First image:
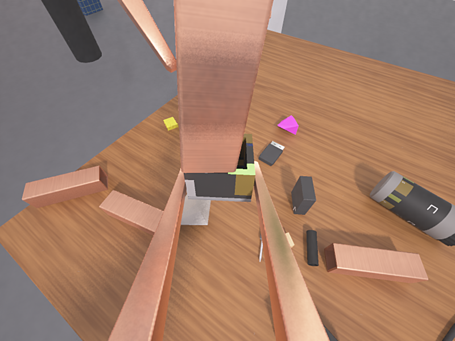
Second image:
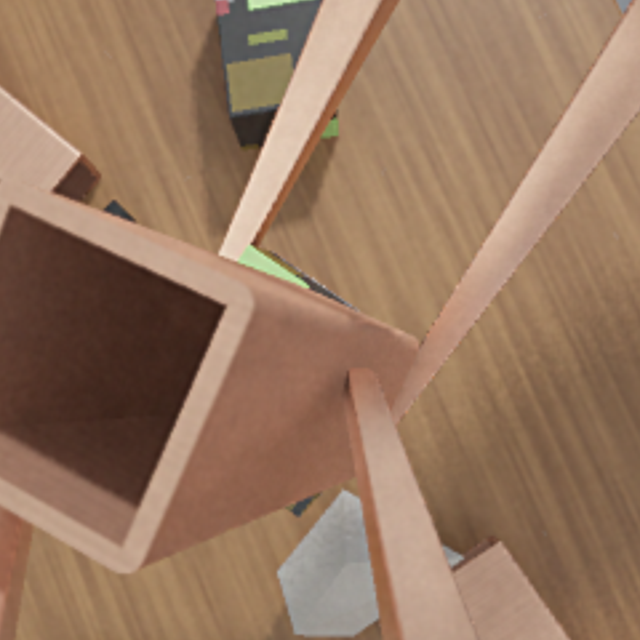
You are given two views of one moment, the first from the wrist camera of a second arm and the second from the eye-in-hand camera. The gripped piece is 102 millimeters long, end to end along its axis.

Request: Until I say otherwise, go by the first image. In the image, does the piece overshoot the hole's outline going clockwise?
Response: No.

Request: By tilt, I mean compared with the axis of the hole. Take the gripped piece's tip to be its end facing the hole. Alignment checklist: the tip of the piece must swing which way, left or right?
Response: right

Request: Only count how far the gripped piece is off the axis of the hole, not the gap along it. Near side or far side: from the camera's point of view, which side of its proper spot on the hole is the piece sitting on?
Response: Near side

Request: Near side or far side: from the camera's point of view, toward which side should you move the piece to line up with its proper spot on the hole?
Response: Far side

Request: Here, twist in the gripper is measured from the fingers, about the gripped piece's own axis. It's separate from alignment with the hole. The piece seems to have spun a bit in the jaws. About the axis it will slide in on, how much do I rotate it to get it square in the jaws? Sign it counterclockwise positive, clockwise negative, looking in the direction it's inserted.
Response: 25°

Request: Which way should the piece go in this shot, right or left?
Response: It should go right.
